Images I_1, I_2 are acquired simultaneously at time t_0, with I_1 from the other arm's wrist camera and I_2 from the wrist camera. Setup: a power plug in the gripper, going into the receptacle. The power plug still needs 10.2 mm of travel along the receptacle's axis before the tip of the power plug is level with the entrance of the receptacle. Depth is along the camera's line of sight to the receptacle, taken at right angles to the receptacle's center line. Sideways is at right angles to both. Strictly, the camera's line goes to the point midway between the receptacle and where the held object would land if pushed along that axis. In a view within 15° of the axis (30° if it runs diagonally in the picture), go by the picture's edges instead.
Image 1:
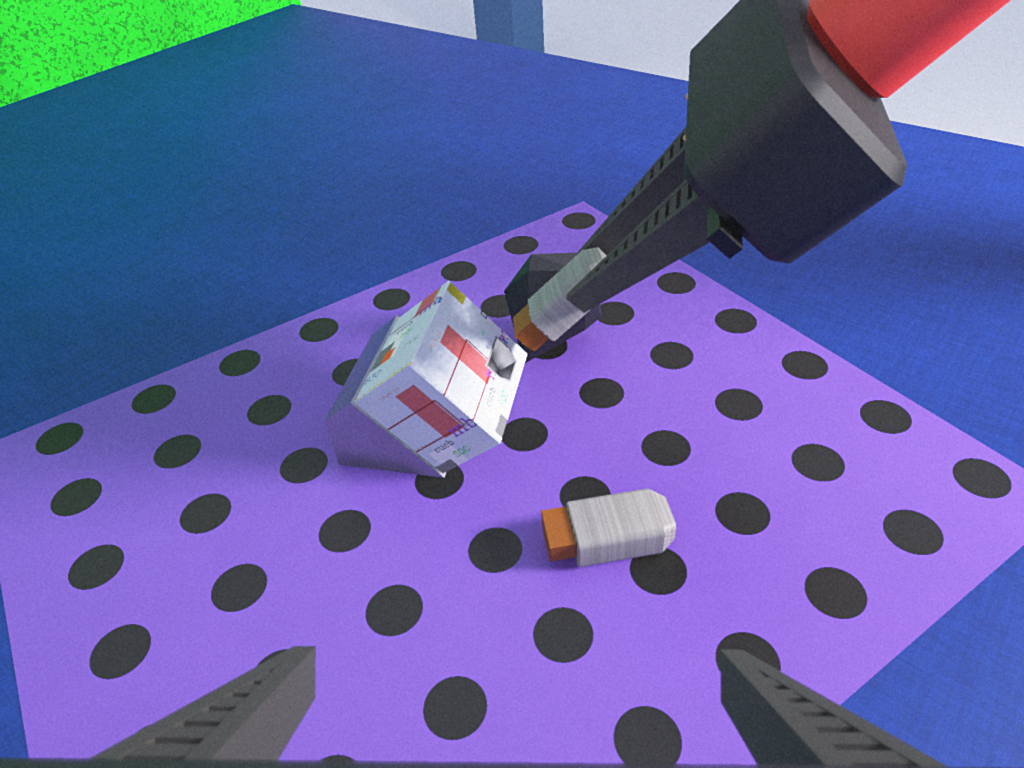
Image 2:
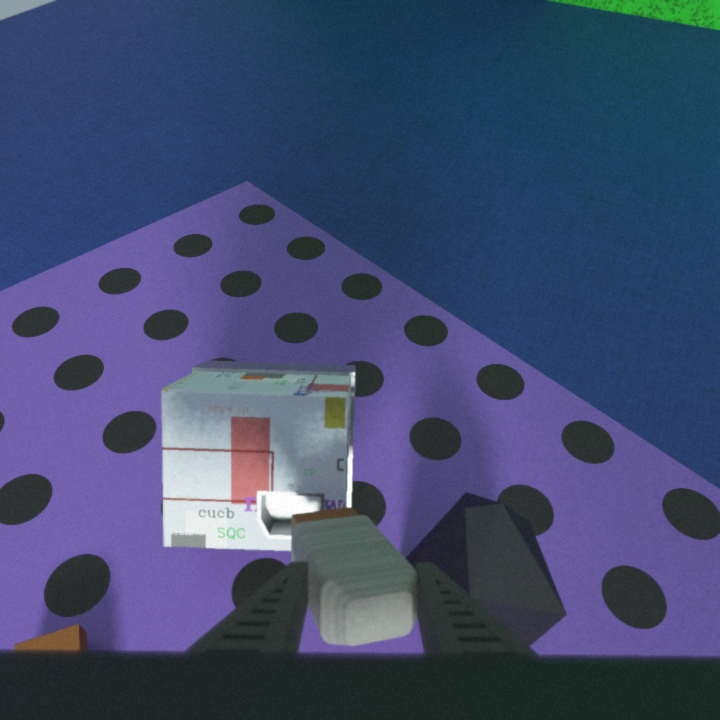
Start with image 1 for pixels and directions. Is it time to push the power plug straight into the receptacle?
No. Swing the power plug's rear end 9 degrees toward the bottom of the picture and 16 degrees toward the viewer, pivoting on its tip. Shift the power plug 5 mm toward the bottom of the picture and 10 mm toward the viewer. Then slide it straight in.
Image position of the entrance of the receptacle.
[502, 361]
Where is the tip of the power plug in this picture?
[523, 335]
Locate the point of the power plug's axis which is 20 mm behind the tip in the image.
[556, 306]
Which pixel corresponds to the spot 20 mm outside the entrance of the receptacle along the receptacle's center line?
[534, 341]
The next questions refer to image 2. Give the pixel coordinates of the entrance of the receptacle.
[290, 515]
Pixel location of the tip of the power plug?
[322, 530]
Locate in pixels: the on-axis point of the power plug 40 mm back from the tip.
[364, 596]
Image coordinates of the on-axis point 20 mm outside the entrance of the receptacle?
[281, 544]
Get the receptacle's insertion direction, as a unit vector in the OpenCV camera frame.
[0.01, -0.13, 0.99]
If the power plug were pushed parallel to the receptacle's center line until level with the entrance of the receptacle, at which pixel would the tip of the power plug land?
[324, 516]
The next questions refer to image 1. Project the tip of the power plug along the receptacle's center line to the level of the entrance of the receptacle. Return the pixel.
[507, 345]
